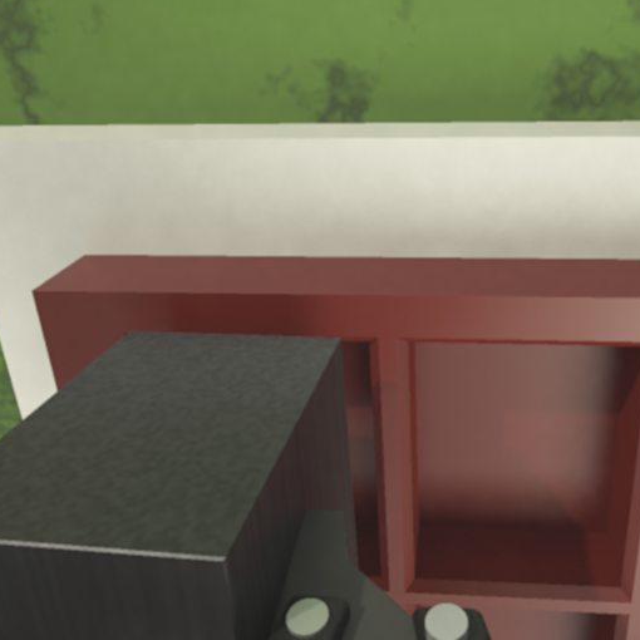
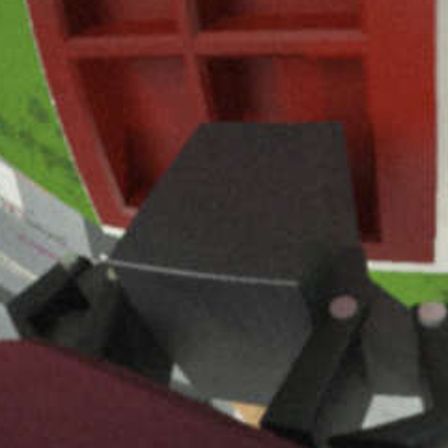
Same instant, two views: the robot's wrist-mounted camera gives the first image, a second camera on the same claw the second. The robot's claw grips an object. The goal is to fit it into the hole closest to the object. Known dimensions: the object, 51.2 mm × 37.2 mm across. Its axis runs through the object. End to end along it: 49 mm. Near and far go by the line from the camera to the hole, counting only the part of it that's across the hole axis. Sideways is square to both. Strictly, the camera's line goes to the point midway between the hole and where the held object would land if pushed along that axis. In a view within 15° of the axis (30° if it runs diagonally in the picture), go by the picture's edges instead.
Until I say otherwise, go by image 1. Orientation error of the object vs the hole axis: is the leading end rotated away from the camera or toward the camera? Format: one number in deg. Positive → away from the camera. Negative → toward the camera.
0
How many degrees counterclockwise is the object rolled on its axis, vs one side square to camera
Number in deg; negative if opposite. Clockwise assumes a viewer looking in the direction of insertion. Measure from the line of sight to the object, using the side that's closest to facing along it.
31
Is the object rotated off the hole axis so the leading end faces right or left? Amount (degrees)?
Right, 4°
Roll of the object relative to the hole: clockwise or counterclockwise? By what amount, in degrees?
Counterclockwise, 1°
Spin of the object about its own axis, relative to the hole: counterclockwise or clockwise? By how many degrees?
Counterclockwise, 1°
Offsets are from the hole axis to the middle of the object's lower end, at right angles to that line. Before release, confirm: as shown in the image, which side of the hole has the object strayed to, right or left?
Left
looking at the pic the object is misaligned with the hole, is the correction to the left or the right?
to the right
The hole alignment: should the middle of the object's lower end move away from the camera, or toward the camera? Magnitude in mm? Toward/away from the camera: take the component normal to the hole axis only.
Away, 9 mm
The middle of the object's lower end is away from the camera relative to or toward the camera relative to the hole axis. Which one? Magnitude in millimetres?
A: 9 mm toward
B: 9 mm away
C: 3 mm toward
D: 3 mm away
A
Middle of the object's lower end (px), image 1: (250, 461)
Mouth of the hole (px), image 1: (266, 471)
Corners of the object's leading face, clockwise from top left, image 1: (130, 330), (341, 337), (359, 578), (175, 564)
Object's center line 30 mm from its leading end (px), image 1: (174, 592)
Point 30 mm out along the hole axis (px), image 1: (213, 598)
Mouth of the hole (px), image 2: (291, 157)
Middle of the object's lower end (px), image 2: (286, 202)
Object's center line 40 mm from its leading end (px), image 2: (247, 321)
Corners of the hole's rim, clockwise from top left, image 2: (201, 61), (361, 60), (375, 238), (243, 227)
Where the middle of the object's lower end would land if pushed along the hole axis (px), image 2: (295, 184)
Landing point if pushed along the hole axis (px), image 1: (263, 433)
